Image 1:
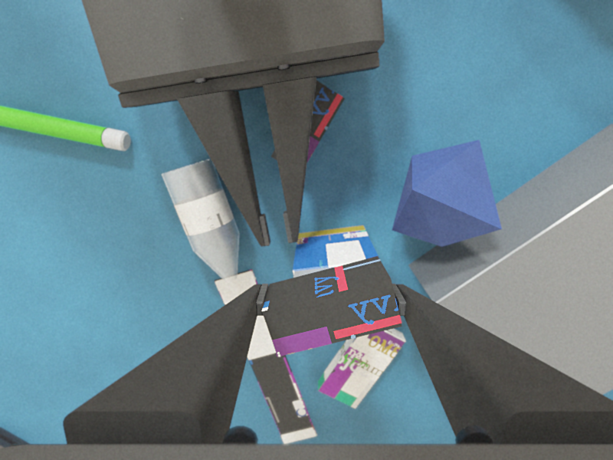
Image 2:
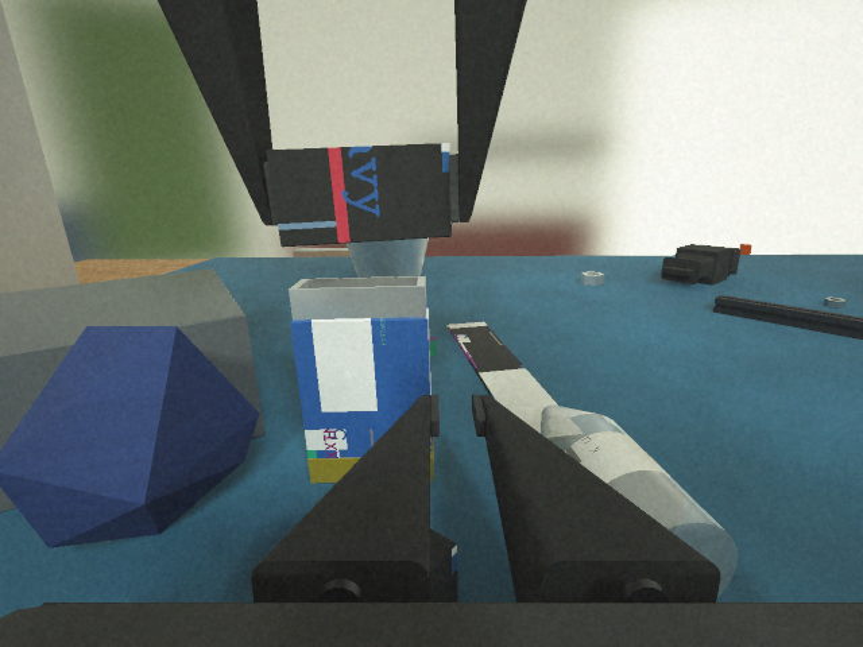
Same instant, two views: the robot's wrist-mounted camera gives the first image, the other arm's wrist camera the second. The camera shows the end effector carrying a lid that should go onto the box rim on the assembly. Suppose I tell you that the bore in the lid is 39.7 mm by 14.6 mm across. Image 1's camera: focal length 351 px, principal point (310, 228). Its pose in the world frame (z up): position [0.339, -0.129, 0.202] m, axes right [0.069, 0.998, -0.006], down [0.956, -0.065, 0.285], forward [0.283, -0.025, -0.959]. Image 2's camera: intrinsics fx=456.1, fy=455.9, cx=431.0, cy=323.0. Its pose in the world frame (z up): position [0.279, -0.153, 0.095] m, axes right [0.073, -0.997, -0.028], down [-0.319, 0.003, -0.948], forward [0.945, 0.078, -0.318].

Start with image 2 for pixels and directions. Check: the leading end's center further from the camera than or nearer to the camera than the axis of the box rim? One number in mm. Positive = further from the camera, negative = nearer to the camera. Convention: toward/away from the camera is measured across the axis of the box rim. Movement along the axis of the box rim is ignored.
-7.5
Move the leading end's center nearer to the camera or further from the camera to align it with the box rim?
further
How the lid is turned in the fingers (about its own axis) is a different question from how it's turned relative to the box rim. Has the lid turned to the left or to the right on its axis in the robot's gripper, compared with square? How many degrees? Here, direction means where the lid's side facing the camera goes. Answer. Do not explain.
right, 15 degrees
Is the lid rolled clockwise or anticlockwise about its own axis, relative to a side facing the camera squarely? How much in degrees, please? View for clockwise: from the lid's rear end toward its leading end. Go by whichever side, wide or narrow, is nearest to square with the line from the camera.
clockwise, 1 degree
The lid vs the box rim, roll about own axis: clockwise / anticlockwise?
anticlockwise
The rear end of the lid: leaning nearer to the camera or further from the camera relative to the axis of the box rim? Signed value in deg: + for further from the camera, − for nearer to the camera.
-2
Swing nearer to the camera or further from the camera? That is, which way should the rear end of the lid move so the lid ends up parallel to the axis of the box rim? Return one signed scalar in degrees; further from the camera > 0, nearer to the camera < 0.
+2
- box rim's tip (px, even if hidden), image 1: (339, 288)
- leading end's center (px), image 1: (328, 290)
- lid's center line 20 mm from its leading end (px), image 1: (331, 315)
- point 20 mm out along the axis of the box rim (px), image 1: (343, 312)
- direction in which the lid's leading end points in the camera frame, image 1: [0.00, -0.25, 0.97]
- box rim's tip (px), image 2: (360, 282)
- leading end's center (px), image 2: (368, 236)
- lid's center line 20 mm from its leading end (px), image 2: (361, 156)
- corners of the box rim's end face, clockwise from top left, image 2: (288, 289), (301, 279), (425, 275), (424, 286)
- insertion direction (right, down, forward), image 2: [0.03, 0.95, 0.32]
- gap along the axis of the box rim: 14.2 mm
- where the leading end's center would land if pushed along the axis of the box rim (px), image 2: (371, 287)
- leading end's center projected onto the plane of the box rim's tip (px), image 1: (327, 274)
